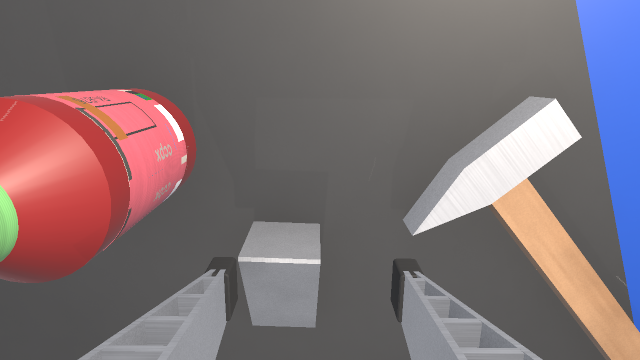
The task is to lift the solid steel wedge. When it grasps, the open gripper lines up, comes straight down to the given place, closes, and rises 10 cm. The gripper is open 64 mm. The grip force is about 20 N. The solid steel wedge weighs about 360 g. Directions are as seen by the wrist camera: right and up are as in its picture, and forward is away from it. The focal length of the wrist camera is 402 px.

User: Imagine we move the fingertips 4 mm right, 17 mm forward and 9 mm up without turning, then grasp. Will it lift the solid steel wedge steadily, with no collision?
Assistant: No

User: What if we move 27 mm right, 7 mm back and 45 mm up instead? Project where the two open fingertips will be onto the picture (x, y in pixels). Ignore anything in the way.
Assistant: (300, 170) and (461, 172)

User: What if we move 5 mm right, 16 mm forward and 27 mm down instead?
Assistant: (255, 330) and (396, 331)

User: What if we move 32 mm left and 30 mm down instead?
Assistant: (160, 352) and (314, 353)

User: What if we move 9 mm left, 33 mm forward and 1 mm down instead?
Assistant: (232, 264) and (361, 265)

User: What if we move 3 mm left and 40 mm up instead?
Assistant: (230, 182) and (385, 184)

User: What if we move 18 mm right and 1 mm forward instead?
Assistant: (280, 278) and (433, 279)

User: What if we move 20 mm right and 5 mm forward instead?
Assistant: (287, 276) and (436, 277)

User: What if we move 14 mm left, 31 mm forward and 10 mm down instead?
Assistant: (222, 284) and (352, 285)
